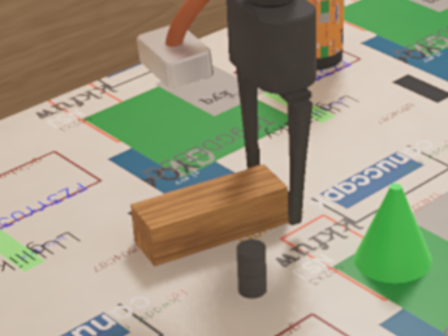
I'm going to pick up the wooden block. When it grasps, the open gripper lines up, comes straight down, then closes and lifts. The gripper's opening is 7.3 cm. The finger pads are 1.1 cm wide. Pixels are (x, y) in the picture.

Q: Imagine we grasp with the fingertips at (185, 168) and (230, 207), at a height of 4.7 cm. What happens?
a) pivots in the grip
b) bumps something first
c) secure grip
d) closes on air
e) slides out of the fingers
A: d
